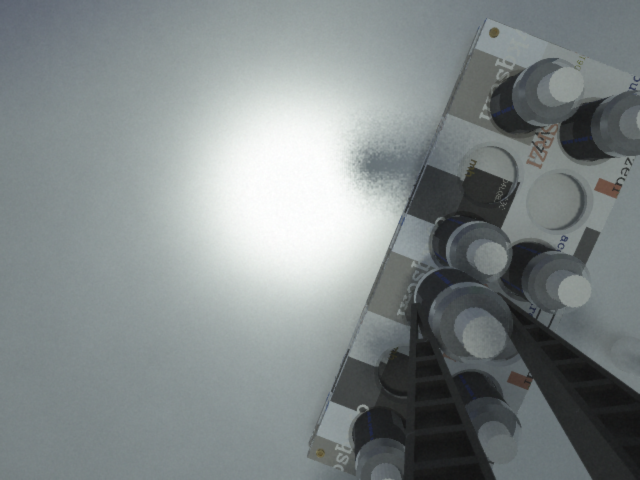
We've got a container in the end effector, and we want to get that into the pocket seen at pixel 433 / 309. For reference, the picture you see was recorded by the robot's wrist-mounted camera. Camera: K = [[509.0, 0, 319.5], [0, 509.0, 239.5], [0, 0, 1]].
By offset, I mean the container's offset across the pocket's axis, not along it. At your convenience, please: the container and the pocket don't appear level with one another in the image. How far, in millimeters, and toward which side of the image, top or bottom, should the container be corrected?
Toward the bottom, 15.3 mm
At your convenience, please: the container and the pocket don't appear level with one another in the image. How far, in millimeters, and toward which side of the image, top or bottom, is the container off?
Toward the top, 15.3 mm
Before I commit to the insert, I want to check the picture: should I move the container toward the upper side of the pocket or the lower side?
Move it toward the lower side in the picture.
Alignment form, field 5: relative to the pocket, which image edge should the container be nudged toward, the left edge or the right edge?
Right edge
